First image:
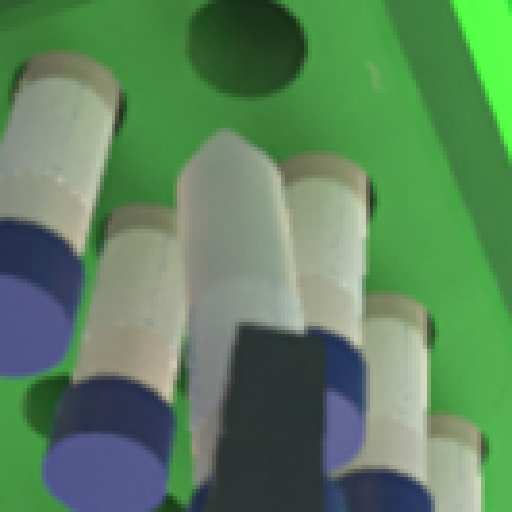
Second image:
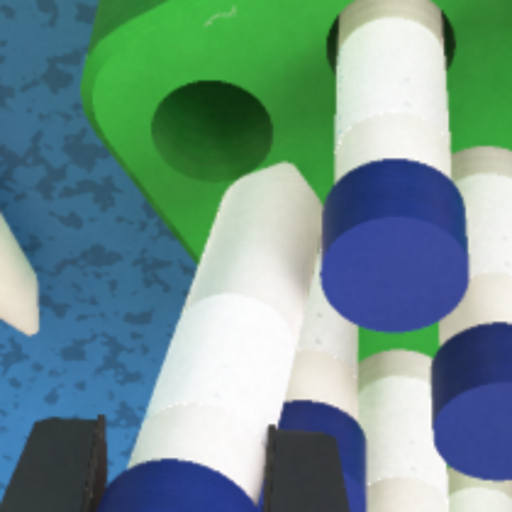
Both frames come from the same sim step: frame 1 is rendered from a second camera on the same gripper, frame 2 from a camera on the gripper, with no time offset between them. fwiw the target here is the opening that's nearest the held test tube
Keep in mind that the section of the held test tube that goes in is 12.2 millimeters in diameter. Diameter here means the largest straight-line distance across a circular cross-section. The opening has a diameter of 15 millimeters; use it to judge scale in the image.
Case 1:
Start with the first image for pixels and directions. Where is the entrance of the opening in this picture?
(246, 46)
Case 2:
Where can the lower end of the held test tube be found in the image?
(224, 140)
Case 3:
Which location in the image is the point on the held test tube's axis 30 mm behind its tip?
(239, 285)
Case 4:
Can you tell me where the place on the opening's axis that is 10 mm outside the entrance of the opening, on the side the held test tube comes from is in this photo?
(239, 93)
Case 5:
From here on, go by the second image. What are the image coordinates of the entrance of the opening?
(212, 132)
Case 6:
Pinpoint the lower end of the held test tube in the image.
(285, 173)
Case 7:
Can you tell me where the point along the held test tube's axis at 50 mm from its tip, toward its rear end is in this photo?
(212, 419)
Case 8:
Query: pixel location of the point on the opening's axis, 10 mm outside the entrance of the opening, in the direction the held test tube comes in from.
(206, 181)
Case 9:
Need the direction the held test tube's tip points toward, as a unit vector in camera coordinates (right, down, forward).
[0.17, -0.57, 0.80]
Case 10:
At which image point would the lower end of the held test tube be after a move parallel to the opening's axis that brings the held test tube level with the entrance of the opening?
(287, 140)
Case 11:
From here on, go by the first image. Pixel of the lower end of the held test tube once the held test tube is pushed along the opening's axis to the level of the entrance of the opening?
(229, 107)
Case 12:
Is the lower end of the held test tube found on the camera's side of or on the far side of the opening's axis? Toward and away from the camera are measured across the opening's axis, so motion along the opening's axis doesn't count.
far side
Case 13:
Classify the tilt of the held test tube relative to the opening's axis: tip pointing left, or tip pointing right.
left
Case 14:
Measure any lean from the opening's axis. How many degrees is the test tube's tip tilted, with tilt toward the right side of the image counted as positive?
-8°
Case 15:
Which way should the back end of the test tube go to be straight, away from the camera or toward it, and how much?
Away from the camera, 6 degrees.
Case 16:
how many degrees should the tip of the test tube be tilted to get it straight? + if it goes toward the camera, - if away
+6°
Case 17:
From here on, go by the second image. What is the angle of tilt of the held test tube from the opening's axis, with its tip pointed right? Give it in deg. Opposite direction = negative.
7
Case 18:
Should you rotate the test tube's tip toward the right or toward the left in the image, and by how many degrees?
Toward the left, 7°
